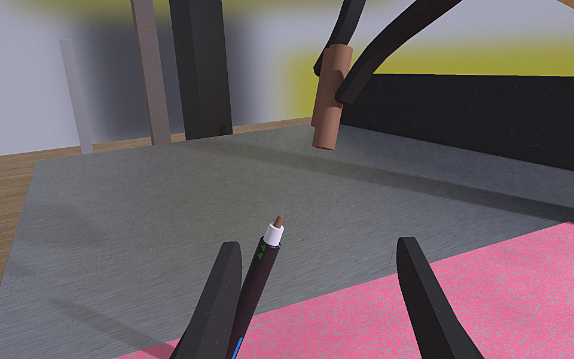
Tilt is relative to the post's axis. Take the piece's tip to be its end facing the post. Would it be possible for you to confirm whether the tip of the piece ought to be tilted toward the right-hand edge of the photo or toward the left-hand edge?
It ought to be tilted toward the left-hand edge.
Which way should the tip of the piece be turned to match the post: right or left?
Left
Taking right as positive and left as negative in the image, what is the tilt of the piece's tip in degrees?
11°
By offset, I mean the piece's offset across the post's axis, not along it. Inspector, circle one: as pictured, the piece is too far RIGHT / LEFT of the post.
Right
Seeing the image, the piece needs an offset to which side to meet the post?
The left
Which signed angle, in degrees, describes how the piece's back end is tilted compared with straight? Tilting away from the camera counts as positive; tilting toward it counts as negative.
+14°
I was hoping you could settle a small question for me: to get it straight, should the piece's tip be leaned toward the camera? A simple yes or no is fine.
No
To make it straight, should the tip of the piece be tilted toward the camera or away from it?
The tip should be tilted 14° away from the camera.
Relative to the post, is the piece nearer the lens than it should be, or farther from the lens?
Farther
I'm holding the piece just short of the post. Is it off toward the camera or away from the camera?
It's off away from the camera.
